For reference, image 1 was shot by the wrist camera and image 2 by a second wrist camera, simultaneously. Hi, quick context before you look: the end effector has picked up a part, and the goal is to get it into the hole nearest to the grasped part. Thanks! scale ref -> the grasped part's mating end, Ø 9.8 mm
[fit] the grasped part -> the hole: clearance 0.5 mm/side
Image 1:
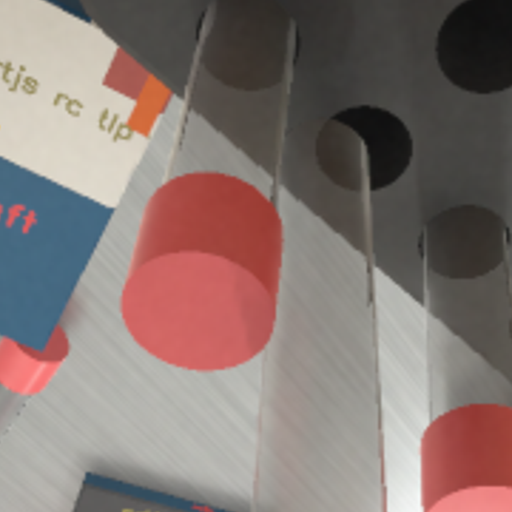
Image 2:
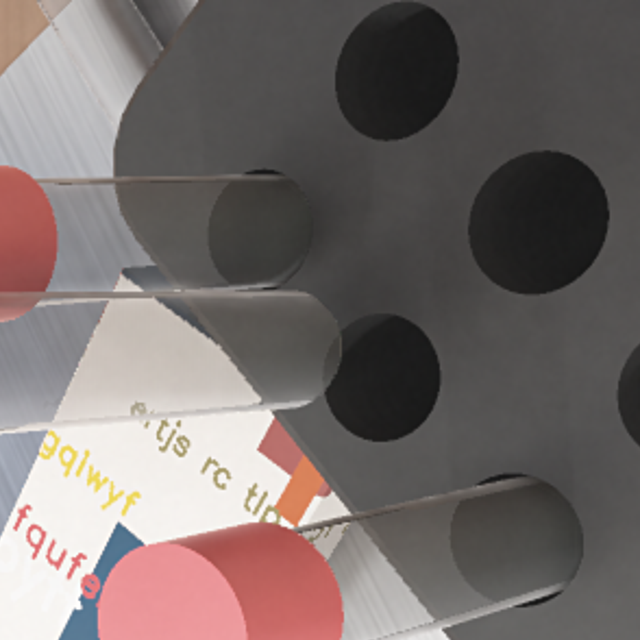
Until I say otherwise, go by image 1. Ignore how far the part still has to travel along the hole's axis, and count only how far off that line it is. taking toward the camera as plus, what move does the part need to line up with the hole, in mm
-3 mm
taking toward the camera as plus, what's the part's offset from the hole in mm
+3 mm
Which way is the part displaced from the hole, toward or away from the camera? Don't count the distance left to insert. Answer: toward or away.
toward
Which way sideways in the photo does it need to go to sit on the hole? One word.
right
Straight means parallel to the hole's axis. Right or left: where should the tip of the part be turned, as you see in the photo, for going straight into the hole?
right
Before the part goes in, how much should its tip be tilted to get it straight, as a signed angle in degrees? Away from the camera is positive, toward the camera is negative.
-3°
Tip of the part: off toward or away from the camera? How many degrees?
Away, 3°
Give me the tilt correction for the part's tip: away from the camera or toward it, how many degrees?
Toward the camera, 3°
